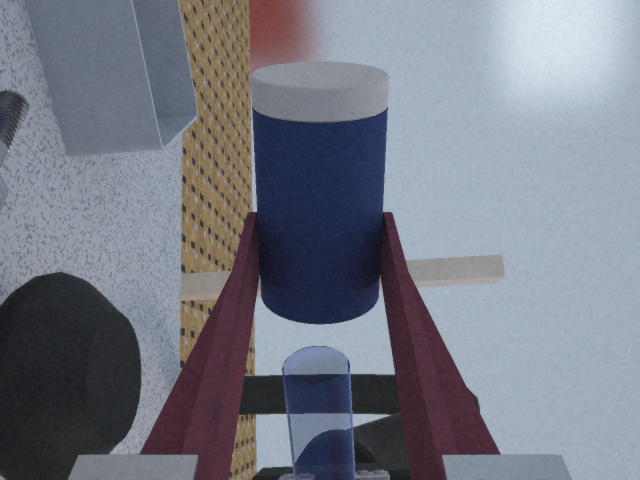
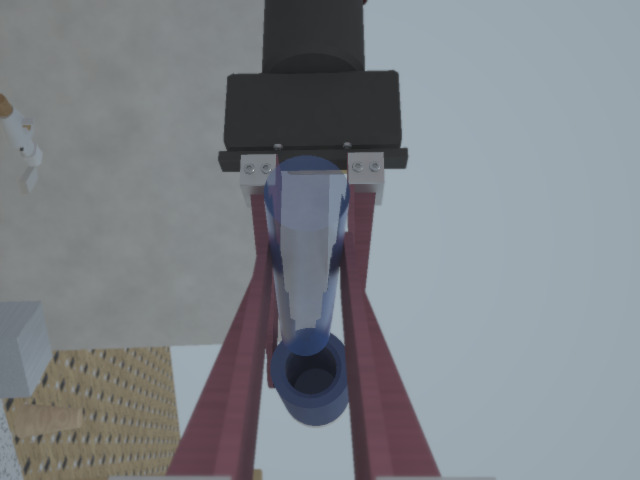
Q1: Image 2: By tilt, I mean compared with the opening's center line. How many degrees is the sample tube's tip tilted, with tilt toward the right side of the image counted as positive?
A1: -4°
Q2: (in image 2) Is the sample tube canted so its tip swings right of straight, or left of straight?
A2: Left
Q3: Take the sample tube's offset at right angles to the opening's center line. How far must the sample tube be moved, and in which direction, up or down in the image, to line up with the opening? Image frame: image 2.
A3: 10 mm down
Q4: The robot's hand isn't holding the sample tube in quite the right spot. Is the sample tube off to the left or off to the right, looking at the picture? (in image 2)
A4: It's off to the left.
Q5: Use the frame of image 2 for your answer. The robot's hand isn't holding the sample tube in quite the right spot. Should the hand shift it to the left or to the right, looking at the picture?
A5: It should shift it to the right.
